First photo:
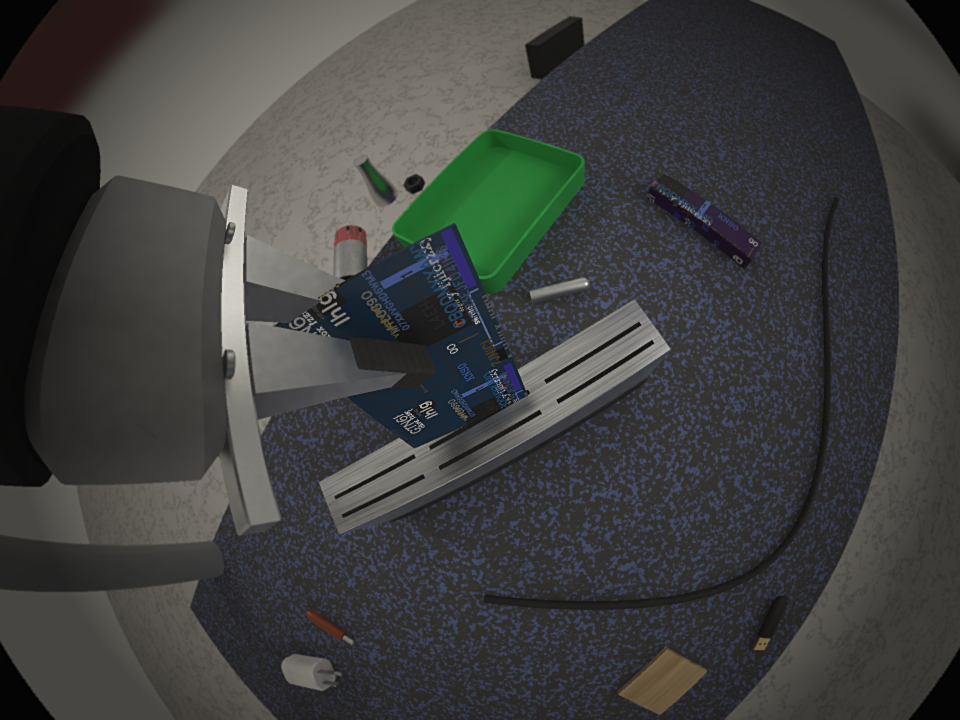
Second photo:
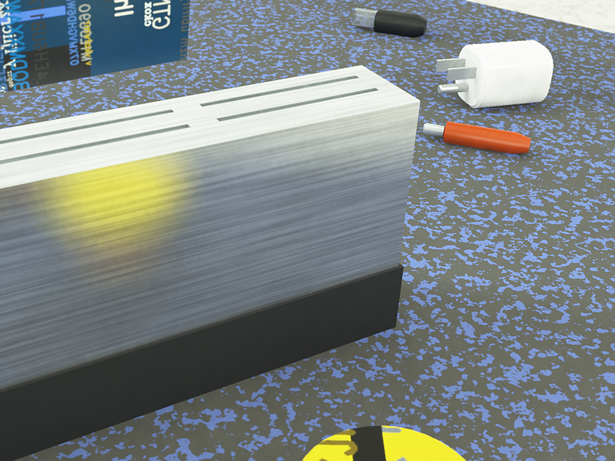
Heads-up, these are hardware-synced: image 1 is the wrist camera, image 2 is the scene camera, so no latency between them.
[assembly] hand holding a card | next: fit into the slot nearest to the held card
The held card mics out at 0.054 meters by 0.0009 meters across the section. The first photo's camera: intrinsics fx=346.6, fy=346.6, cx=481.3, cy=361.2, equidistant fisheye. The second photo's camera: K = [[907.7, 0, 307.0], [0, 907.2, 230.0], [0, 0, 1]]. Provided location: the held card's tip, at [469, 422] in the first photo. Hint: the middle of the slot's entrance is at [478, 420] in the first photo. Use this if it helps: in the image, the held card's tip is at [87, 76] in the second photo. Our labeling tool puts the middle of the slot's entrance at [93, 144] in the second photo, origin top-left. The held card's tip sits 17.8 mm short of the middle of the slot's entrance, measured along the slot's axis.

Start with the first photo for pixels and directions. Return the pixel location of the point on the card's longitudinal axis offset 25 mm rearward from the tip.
[447, 395]
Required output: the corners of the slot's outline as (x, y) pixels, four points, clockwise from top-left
[428, 445], [527, 389], [530, 393], [430, 449]
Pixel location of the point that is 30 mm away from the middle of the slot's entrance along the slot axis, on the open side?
[459, 412]
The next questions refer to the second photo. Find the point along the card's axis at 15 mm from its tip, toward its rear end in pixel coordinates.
[84, 28]
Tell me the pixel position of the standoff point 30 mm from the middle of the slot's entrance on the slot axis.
[85, 34]
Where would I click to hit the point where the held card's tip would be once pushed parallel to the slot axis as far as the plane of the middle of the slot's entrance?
[91, 139]
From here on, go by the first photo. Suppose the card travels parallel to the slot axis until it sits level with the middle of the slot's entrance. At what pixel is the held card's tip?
[479, 426]
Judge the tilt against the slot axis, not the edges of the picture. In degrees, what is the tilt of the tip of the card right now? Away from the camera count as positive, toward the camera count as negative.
-11°
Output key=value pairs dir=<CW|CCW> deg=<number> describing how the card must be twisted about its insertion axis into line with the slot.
dir=CCW deg=3
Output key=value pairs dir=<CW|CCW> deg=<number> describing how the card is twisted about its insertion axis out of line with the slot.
dir=CW deg=3
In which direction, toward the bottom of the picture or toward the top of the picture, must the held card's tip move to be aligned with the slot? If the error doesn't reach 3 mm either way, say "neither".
neither
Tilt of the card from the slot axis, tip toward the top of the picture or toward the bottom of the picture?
Down
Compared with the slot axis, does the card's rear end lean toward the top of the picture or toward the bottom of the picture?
Up
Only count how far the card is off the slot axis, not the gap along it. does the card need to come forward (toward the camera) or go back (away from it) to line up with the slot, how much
back, 2 mm
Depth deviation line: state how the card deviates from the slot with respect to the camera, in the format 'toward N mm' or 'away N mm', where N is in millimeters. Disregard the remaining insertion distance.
toward 2 mm
